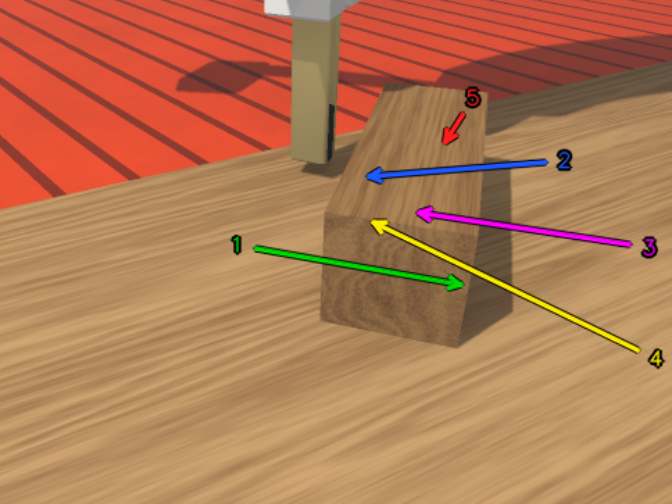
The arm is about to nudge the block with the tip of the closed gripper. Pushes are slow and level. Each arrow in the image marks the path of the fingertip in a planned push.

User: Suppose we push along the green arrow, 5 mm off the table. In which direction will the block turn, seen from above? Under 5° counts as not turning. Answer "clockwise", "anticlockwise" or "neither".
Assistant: anticlockwise

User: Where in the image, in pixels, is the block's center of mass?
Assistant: (415, 191)

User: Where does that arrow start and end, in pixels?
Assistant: From (256, 248) to (460, 284)
